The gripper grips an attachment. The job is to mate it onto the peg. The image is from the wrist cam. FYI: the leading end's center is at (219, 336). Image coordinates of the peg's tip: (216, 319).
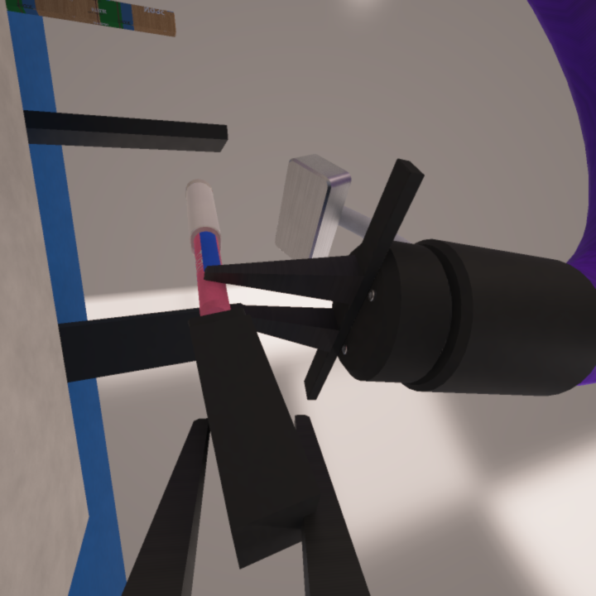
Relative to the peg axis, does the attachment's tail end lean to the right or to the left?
right

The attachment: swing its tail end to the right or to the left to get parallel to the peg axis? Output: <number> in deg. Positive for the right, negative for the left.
-6

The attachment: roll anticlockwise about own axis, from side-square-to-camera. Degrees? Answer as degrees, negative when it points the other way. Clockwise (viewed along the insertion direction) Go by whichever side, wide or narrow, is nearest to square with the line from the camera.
-5

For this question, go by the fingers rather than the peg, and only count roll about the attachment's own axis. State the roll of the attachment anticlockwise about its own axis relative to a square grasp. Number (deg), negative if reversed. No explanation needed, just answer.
0

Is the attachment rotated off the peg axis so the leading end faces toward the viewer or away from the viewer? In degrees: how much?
0°

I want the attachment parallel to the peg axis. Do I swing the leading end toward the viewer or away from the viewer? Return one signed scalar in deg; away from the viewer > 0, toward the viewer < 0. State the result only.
0

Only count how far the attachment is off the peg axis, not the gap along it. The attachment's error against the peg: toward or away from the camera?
Toward

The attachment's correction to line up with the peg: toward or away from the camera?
Away

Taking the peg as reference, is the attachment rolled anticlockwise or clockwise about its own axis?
anticlockwise

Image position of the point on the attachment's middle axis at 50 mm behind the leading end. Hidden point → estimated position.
(260, 479)

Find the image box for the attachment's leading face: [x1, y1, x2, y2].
[187, 306, 246, 363]

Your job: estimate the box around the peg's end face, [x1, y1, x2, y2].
[205, 307, 226, 330]

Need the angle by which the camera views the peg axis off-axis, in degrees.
44°

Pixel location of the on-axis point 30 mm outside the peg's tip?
(224, 382)

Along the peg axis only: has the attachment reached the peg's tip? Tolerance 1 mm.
no

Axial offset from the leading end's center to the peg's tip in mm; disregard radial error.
14.6 mm

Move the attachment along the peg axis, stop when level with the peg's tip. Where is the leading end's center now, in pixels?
(215, 308)

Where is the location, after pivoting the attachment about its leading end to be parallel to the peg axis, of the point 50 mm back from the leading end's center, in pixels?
(240, 485)

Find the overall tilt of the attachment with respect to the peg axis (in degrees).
6°
